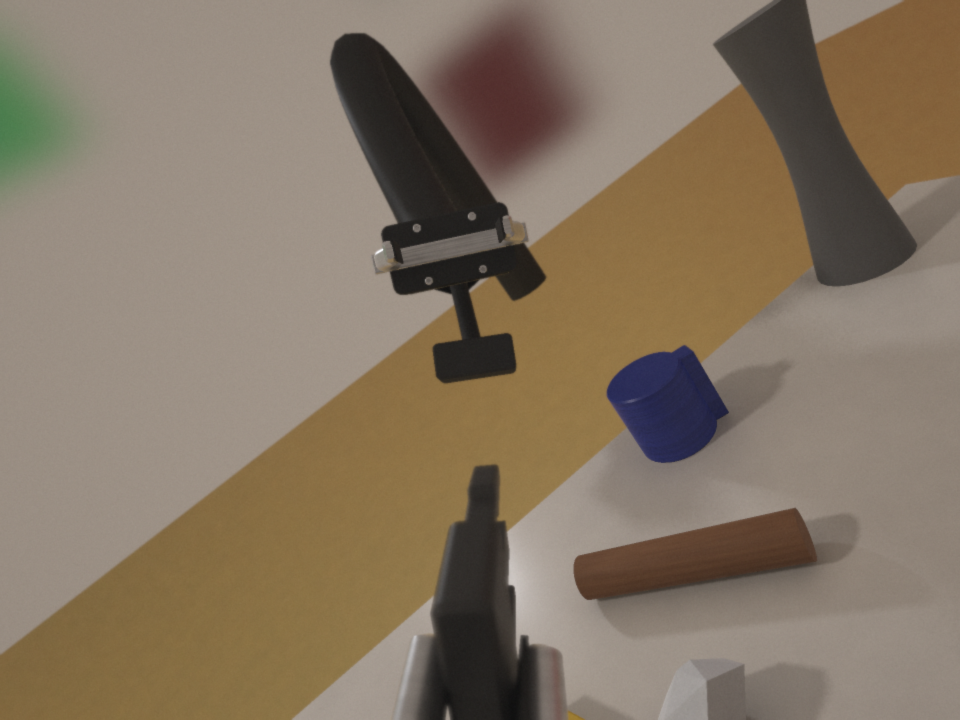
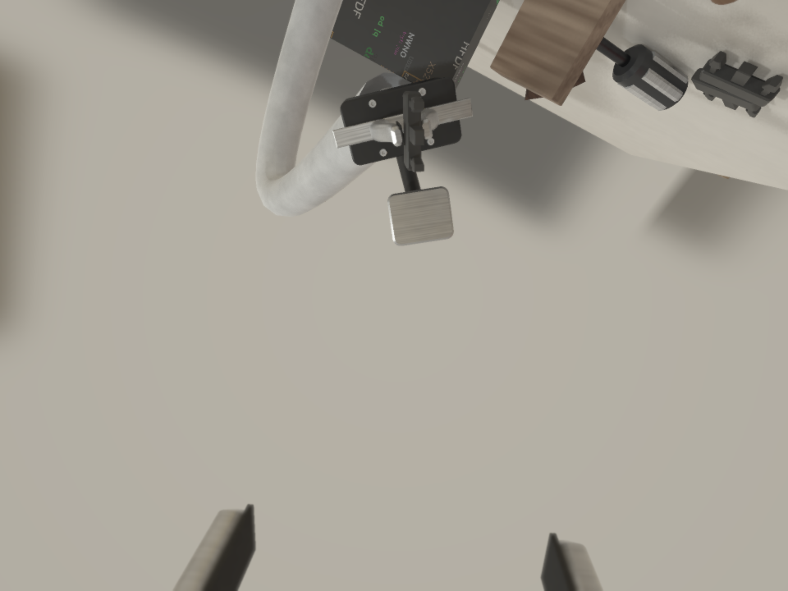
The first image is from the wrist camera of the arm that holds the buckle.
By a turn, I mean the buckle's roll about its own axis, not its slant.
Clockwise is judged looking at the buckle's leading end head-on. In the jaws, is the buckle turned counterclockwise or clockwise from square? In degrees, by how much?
Clockwise, 10.6 degrees
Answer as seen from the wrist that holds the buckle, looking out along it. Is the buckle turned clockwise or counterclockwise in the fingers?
Counterclockwise
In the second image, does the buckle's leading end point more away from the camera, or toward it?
Toward
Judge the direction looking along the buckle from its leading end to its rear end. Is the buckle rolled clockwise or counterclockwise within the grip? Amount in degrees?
Clockwise, 10.6 degrees
